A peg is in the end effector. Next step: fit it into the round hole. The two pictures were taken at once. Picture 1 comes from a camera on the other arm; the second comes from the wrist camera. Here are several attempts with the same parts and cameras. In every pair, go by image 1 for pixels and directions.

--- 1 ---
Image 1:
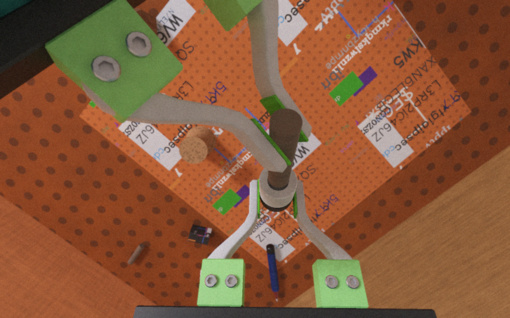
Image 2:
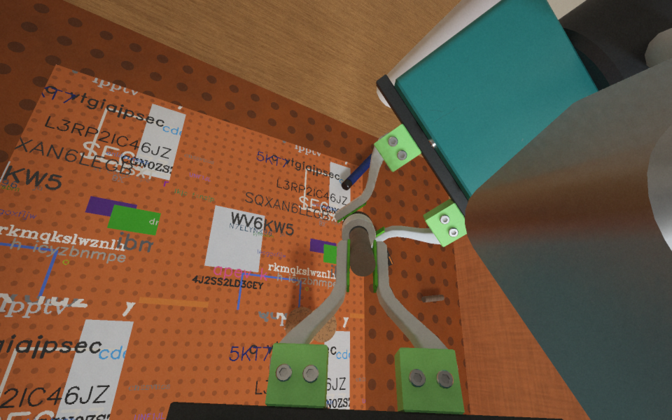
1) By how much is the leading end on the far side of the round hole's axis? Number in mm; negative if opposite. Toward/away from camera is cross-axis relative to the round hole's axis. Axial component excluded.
0.0
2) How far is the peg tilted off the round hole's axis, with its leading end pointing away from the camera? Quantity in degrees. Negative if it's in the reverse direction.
0.0
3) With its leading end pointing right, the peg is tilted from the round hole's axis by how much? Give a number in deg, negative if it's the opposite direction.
0.0
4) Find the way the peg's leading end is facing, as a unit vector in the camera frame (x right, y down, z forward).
[0.04, 0.44, 0.89]

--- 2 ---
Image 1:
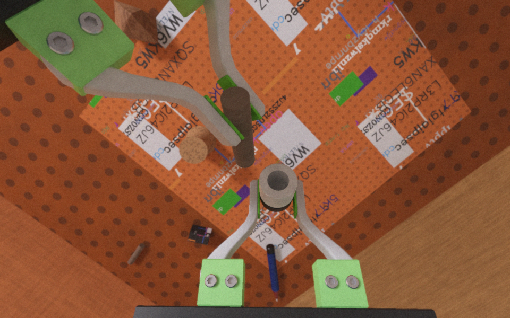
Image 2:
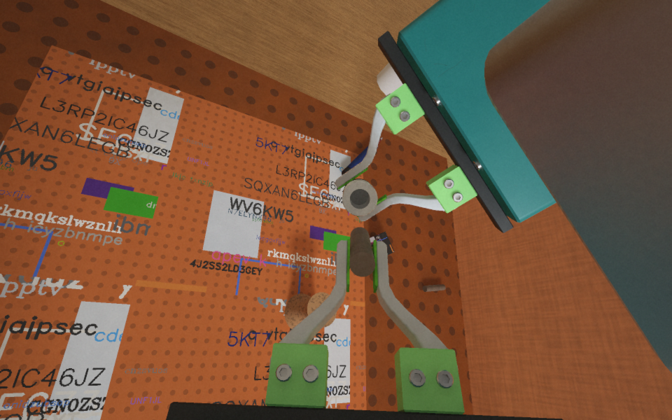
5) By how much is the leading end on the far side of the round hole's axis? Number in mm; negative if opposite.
10.6
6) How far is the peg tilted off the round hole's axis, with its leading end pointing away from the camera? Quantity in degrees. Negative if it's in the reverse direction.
-0.8
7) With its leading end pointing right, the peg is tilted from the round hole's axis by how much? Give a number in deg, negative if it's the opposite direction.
0.0
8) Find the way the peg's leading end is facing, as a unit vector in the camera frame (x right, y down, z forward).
[0.04, 0.46, 0.89]

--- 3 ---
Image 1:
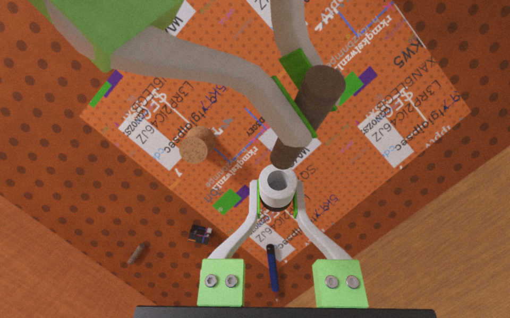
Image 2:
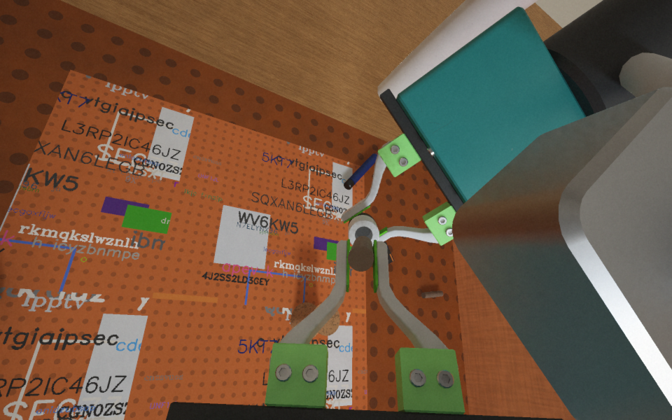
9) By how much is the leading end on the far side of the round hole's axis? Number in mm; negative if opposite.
1.3
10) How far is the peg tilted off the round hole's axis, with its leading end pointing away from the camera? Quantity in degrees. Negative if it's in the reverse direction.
0.5
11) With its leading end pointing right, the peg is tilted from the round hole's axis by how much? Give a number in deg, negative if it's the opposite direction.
-9.9
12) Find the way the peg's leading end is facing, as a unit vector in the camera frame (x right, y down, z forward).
[-0.13, 0.41, 0.90]
